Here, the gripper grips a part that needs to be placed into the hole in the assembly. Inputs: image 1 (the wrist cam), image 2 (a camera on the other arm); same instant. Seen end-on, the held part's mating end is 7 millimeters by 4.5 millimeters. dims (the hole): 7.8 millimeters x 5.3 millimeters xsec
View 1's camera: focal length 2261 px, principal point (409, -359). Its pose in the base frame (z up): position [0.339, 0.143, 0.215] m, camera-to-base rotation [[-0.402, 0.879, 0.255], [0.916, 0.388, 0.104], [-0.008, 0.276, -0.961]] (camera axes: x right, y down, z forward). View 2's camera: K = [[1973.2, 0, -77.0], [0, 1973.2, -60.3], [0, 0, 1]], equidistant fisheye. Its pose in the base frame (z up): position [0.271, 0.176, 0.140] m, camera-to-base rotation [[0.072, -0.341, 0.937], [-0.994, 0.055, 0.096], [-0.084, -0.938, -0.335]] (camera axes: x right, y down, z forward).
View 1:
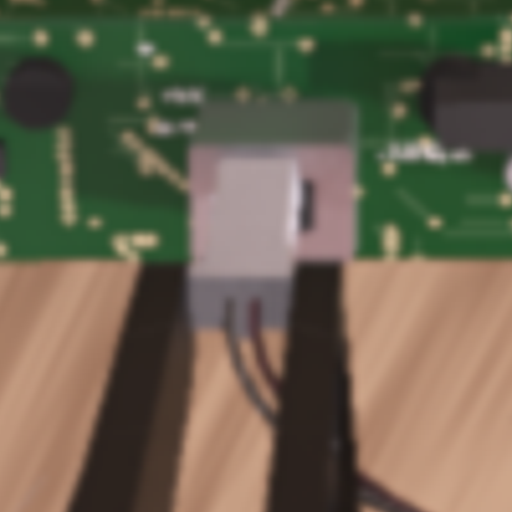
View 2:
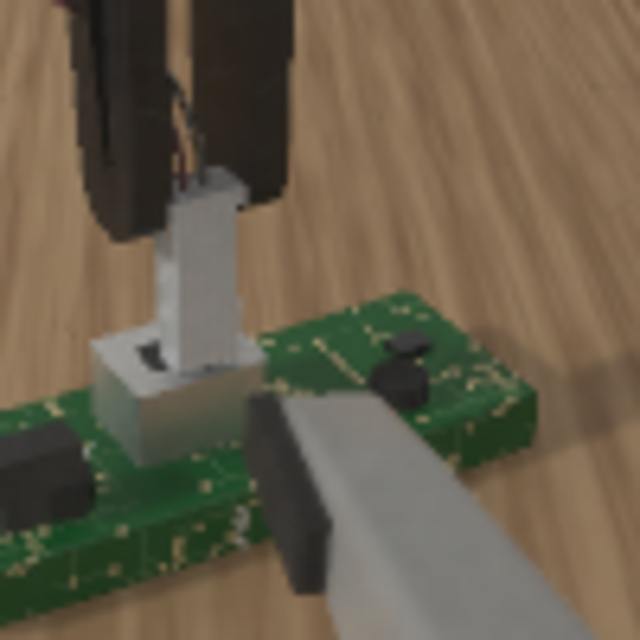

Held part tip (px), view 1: (259, 180)
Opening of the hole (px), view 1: (272, 205)
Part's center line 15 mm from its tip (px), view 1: (246, 275)
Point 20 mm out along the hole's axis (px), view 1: (255, 333)
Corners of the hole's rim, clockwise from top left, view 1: (227, 179), (315, 179), (316, 231), (229, 232)
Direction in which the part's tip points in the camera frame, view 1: [0.01, -0.29, 0.96]
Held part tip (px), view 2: (199, 357)
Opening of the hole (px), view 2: (177, 350)
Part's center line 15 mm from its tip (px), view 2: (194, 223)
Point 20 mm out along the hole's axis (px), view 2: (172, 173)
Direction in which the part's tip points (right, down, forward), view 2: [0.09, 0.94, 0.32]
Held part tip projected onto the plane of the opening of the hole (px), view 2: (199, 360)
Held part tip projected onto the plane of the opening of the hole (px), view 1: (259, 178)

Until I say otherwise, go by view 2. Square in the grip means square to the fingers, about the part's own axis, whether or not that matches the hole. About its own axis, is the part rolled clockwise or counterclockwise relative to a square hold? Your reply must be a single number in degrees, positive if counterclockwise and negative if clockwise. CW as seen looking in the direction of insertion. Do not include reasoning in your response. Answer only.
0

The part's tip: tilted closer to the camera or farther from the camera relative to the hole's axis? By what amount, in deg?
Closer, 1 degree

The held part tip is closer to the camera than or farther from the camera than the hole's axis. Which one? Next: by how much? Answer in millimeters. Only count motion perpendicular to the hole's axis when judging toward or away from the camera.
Closer, 2.0 mm

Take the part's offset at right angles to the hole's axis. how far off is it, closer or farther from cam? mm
closer, 2.0 mm

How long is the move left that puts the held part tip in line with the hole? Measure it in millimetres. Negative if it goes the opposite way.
2.2
